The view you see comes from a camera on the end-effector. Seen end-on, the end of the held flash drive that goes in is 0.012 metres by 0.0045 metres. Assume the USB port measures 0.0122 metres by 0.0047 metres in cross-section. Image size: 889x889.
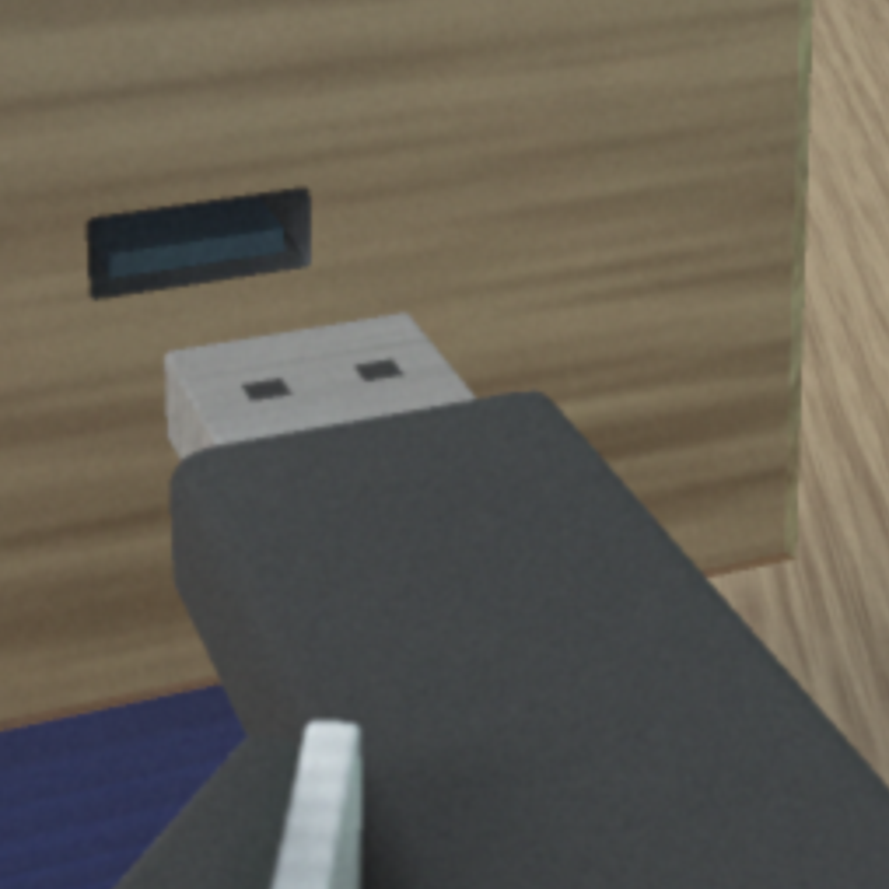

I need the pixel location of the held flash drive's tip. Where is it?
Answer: (289, 373)

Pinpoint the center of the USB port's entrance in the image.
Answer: (201, 242)

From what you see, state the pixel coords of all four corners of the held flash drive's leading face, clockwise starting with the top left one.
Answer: (163, 350), (408, 310), (409, 395), (166, 438)

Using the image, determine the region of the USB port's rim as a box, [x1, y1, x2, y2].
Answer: [85, 185, 312, 301]

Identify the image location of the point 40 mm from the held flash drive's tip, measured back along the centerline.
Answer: (619, 869)

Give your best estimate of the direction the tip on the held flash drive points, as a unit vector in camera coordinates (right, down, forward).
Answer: [-0.38, -0.23, 0.89]

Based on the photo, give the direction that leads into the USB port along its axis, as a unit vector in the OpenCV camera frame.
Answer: [-0.39, -0.23, 0.89]

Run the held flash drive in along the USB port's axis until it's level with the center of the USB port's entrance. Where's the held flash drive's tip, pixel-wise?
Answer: (201, 242)

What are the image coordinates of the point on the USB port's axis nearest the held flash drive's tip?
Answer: (289, 373)

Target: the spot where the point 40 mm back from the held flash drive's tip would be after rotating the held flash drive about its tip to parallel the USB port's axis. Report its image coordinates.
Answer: (621, 866)

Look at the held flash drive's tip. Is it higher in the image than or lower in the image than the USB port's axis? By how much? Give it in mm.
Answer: 0 mm

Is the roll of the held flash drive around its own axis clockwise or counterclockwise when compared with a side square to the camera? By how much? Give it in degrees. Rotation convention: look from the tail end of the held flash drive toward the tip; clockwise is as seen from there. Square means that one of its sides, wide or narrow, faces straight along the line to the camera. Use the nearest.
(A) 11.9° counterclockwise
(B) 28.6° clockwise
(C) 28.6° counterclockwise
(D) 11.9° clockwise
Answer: B
